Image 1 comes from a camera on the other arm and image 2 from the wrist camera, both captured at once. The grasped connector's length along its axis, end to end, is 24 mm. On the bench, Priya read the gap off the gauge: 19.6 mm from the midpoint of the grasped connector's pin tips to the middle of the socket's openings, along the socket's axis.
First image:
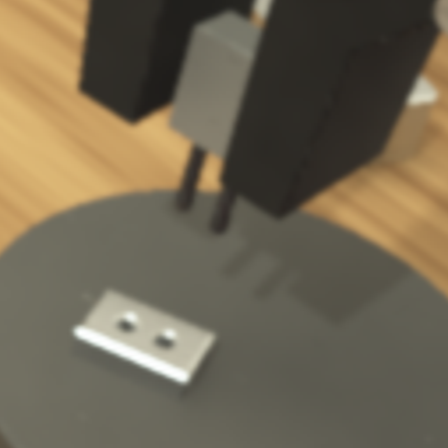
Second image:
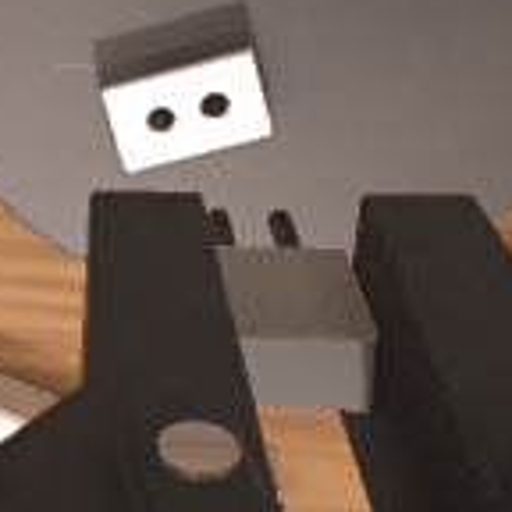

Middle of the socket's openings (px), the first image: [145, 331]
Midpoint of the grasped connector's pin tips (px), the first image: [199, 218]
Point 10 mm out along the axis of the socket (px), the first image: [162, 271]
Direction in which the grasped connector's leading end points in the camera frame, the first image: [-0.11, 0.79, 0.60]
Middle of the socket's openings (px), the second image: [188, 113]
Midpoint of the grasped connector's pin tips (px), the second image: [248, 219]
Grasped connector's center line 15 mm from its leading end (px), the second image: [275, 310]
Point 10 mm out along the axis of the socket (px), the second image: [202, 168]
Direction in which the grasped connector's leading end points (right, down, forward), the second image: [0.07, -0.38, 0.92]
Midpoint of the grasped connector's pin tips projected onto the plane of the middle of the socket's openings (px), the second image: [214, 106]
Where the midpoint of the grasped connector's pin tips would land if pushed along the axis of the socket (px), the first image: [164, 340]

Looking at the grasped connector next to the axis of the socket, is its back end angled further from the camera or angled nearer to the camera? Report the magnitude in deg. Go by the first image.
5.0° further

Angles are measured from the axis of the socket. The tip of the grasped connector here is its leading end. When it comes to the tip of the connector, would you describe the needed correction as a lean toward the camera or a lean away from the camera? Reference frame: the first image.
Away

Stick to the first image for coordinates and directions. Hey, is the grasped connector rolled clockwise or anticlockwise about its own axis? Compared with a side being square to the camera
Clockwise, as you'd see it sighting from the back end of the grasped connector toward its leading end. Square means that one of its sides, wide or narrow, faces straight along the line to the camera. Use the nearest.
Clockwise

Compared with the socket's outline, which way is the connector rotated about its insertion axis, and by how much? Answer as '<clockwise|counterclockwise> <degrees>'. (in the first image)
clockwise 17.5

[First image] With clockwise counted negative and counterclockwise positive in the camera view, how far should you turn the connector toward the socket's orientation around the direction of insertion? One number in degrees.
+17.5°

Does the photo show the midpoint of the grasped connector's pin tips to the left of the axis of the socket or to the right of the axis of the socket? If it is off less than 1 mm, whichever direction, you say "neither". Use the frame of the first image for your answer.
Right
